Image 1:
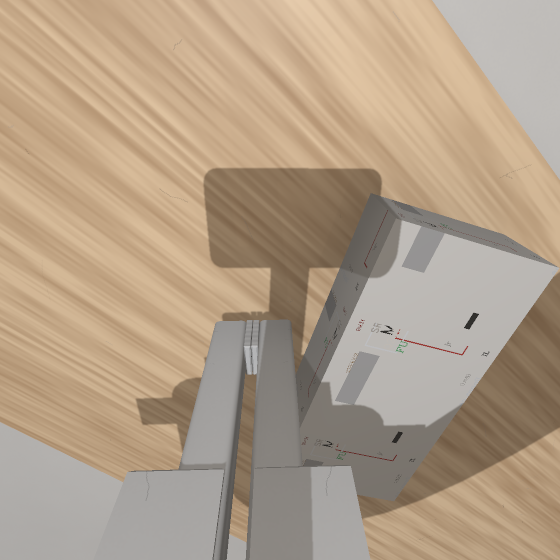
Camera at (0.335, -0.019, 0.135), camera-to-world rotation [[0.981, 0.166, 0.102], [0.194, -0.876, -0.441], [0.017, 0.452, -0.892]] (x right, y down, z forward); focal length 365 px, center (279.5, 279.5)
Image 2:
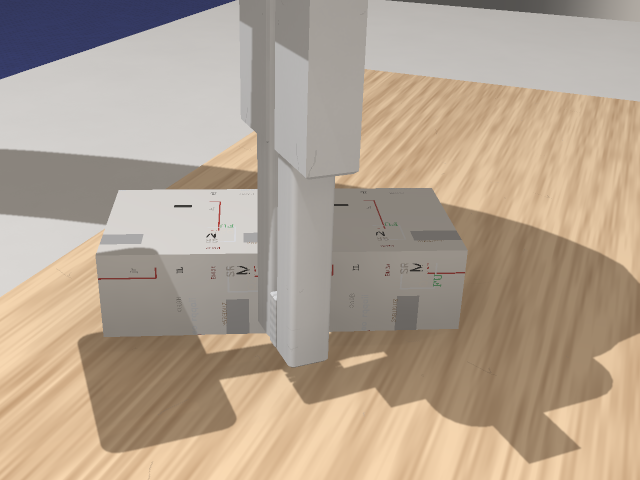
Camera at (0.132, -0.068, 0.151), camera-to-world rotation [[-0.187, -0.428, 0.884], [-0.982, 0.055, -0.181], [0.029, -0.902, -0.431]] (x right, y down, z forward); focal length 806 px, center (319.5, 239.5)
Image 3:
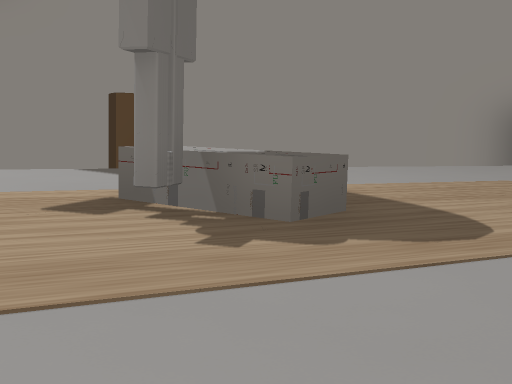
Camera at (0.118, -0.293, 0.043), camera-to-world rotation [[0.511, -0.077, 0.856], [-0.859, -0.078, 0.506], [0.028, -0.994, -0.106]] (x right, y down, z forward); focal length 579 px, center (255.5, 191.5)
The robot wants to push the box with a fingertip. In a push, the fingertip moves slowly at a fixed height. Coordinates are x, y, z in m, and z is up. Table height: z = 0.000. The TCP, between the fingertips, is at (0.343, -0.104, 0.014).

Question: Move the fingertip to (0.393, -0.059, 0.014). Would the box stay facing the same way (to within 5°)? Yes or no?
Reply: No
